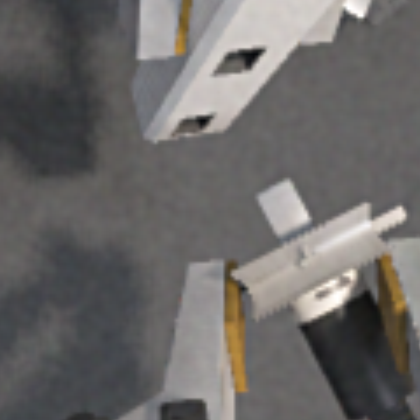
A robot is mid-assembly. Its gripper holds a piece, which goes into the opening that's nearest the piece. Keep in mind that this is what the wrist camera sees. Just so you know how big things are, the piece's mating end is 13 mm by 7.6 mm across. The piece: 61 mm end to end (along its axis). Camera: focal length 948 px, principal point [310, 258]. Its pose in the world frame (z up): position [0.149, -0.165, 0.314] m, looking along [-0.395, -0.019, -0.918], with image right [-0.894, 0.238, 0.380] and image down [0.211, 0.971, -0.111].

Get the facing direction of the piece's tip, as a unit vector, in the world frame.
[0.23, -0.97, -0.06]

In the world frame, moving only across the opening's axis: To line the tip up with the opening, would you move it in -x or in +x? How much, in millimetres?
+x, 0.2 mm

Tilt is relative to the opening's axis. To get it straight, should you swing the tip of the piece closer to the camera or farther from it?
farther

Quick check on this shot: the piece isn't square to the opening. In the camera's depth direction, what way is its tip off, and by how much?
Toward the camera, 6.0°

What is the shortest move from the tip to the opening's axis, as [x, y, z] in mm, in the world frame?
[0.2, 0.0, -0.1]
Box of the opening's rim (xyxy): [212, 47, 266, 75]

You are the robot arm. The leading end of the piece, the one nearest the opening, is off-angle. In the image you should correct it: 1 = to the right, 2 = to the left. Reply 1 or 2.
1

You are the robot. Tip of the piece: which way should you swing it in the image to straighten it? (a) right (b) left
a

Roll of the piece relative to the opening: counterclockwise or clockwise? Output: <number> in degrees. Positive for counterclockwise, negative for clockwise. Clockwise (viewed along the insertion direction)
21.5
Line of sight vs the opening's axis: 72.2°
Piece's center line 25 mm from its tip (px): [329, 298]

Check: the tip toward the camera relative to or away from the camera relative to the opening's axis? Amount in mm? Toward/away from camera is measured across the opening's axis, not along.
Can't tell exactly from this view: probably between 3.0 mm toward and 7.0 mm away. I'd look again from closer, or from another side.
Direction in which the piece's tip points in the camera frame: [-0.46, -0.89, -0.01]
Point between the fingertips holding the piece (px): [308, 282]
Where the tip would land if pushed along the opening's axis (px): [240, 61]
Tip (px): [272, 189]
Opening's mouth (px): [239, 61]

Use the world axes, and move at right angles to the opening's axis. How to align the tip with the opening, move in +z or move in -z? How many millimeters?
-z, 0.1 mm
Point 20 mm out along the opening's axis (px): [262, 154]
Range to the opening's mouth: 20.0 cm
